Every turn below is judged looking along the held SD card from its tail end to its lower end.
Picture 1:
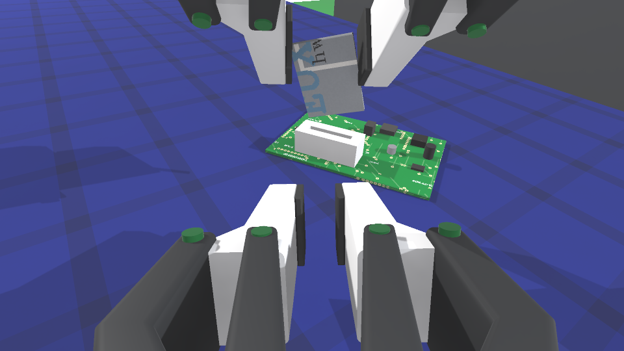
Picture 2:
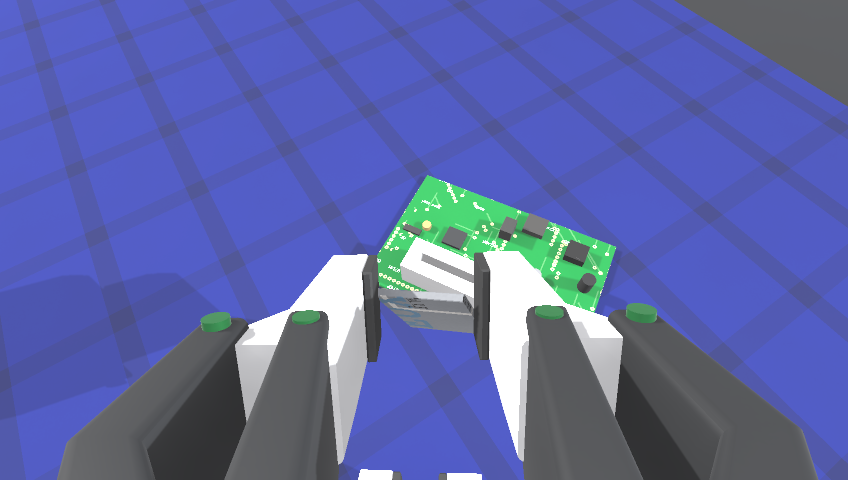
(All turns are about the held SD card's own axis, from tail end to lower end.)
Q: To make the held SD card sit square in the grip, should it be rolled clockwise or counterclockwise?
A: counterclockwise
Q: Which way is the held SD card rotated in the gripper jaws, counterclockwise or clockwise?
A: clockwise
